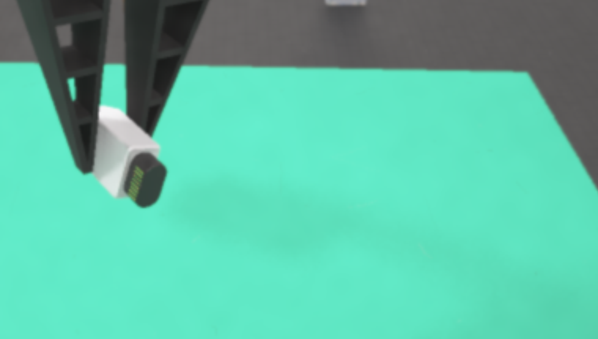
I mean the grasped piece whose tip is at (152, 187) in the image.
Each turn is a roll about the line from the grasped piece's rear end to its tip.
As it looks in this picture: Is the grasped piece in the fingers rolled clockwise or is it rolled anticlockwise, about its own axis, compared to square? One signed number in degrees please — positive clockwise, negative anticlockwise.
+14
